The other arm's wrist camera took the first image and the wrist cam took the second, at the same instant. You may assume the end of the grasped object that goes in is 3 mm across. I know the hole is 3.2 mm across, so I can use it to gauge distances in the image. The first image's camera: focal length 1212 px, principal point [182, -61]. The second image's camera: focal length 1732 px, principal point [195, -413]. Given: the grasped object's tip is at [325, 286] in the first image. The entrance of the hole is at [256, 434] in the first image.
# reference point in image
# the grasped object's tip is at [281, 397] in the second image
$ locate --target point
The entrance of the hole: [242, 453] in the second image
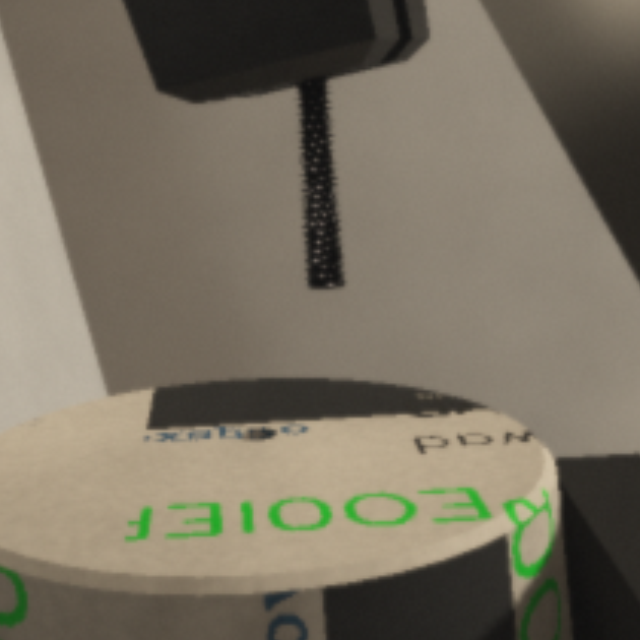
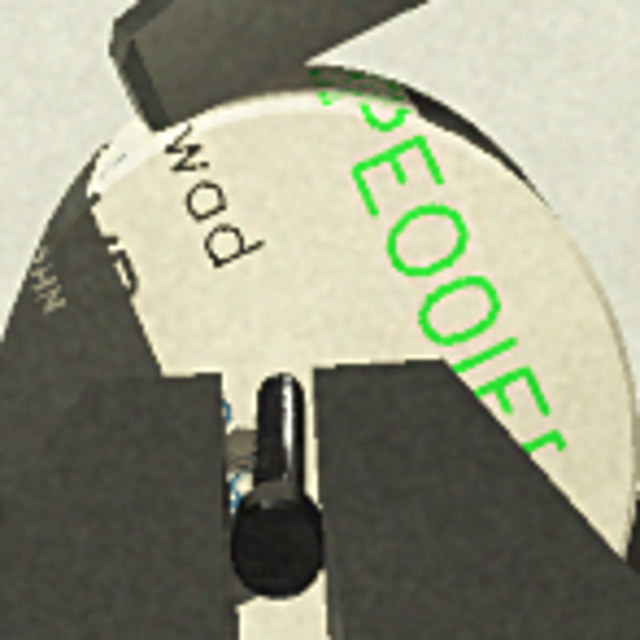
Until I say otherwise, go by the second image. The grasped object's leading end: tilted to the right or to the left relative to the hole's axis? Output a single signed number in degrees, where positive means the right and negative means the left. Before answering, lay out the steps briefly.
Leading end at [281, 397]
20 mm back along its center line: [277, 543]
If it were straight, that would be at [294, 541]
The difference has a component of 17.0 px to the left
At about 20.68 px/mm, that's 17.0 / 20.68 = 0.8 mm
Its back end leans asin(0.8 / 20) = 2° that way, so its leading end points to the right
=> 2

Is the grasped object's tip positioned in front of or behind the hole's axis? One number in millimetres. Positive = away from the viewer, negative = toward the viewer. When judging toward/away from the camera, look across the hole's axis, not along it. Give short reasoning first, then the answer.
The second image: leading end at [281, 397], hole at [242, 453]
The first image: leading end at [325, 286], hole at [256, 434]
Let g be the gap along the axis, d the offset away from the second image's camera, and s the offset to the right in the second image
s ≈ 2.6 mm
In the second image it looks -3.0 mm out along the axis: 0.34 g + 0.94 d - 0.03 s = -3.0
In the first image it looks 9.6 mm out along the axis: 0.96 g + 0.1 d - 0.26 s = 9.6
Solving: g = 11.5 mm, d = -7.3 mm
=> -7.3
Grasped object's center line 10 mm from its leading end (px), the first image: [316, 146]
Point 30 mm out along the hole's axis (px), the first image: [228, 36]
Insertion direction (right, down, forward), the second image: [0.02, 0.11, 0.99]
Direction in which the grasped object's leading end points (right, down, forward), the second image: [0.06, 0.11, 0.99]
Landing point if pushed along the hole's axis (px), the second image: [276, 336]
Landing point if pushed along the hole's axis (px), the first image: [338, 450]
